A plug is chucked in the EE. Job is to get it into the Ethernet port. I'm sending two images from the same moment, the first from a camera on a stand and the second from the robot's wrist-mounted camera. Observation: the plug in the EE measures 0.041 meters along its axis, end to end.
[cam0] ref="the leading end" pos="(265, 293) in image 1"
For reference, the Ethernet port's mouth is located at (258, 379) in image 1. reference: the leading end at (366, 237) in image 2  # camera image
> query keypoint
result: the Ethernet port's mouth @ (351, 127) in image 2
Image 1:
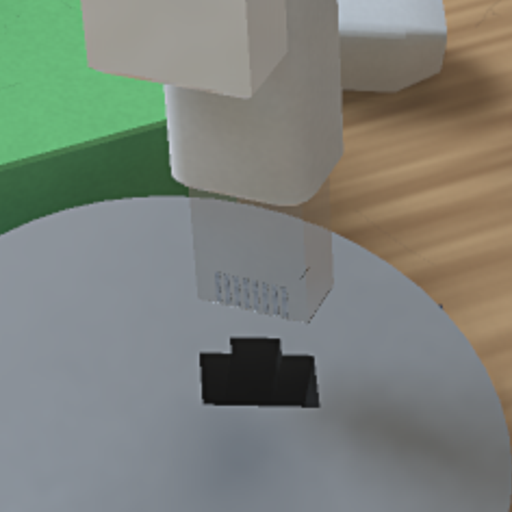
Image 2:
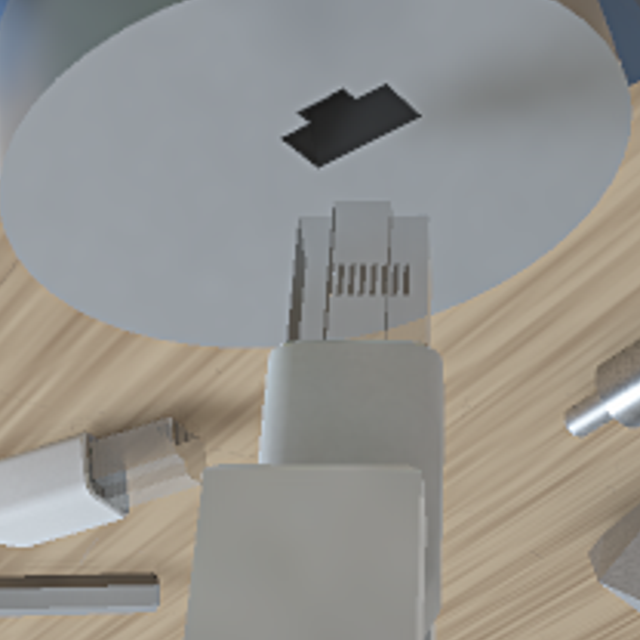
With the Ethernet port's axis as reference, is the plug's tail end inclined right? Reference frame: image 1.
No
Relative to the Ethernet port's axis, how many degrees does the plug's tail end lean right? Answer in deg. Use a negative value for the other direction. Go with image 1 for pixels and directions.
-10
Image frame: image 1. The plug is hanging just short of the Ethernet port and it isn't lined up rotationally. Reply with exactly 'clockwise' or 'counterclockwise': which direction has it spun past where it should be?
clockwise
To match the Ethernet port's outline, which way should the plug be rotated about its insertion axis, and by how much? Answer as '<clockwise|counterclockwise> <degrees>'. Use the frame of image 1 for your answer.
counterclockwise 28
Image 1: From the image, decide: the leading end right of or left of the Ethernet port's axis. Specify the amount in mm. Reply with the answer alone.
Left, 0.7 mm
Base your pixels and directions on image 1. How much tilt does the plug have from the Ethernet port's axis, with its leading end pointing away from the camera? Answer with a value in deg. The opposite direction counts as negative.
-10
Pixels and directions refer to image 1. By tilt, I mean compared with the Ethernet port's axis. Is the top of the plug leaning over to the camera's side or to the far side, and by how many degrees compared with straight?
To the far side, 10 degrees.
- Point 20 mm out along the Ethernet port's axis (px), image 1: (280, 245)
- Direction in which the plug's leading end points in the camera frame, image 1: [0.11, 0.85, 0.51]
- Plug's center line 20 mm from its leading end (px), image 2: (355, 427)
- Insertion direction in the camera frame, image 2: [-0.19, -0.75, 0.63]
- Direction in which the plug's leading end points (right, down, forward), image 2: [0.04, -0.70, 0.72]
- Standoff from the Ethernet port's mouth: 12.5 mm
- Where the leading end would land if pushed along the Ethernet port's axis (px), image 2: (343, 127)
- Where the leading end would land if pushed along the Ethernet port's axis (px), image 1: (253, 375)
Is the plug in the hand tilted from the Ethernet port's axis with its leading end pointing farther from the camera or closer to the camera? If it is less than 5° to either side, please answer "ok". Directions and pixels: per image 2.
Farther
